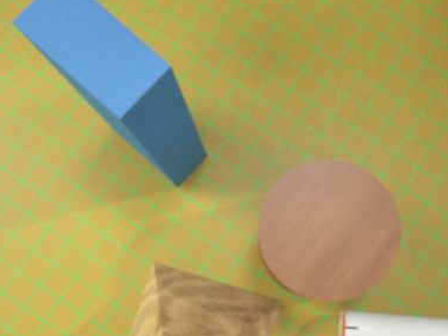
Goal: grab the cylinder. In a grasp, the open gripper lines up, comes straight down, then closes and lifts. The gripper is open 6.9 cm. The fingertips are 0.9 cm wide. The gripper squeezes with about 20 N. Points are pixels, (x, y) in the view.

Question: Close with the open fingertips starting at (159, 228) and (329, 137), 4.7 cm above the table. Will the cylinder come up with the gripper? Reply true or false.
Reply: false
